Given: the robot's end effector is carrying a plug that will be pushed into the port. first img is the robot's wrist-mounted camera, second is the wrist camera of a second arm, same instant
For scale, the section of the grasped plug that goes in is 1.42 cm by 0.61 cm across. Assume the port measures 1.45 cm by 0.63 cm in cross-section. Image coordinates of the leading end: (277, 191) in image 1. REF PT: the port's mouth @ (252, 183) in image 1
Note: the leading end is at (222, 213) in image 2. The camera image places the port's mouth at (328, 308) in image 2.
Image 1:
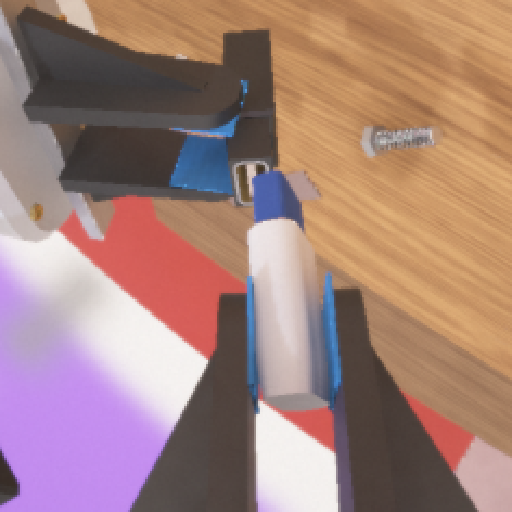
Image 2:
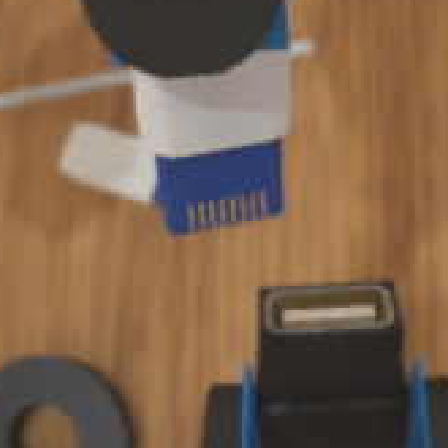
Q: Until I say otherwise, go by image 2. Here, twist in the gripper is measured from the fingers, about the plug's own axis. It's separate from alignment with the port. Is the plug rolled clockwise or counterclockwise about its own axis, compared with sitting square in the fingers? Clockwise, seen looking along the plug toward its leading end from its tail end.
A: Counterclockwise
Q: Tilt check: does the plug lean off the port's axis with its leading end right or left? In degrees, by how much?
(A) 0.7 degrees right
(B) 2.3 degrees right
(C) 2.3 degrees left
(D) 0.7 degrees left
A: C
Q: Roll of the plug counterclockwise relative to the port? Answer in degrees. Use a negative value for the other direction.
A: 17.3
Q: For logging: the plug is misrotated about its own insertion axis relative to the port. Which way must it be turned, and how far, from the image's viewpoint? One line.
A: clockwise 17.3 degrees
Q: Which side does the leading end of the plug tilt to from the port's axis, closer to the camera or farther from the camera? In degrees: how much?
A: Closer, 1.6 degrees
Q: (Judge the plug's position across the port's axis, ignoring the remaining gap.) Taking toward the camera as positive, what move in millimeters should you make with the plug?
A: 6 mm
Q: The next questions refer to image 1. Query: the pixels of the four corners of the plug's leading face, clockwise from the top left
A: (249, 176), (280, 167), (303, 205), (275, 213)
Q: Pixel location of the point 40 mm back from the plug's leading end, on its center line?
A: (296, 396)
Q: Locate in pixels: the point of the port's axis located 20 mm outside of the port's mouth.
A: (254, 261)
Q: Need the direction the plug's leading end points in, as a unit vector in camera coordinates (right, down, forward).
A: [-0.06, -0.79, 0.61]
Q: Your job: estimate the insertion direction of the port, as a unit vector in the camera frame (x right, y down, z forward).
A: [-0.03, -0.77, 0.64]
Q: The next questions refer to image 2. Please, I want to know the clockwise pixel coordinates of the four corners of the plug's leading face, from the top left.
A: (161, 211), (271, 190), (286, 215), (169, 238)
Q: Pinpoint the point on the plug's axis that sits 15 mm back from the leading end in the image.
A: (213, 99)
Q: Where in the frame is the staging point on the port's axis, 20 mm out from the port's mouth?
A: (324, 173)
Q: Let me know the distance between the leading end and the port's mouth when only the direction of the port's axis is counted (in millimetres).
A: 12 mm
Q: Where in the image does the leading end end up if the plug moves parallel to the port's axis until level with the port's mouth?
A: (233, 285)
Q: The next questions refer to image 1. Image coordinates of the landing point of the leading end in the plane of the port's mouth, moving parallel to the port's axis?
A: (274, 146)
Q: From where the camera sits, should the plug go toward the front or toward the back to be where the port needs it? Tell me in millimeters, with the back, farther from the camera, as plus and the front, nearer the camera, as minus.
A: +12 mm
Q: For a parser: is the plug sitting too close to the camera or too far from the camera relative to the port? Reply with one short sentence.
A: It is too close to the camera.
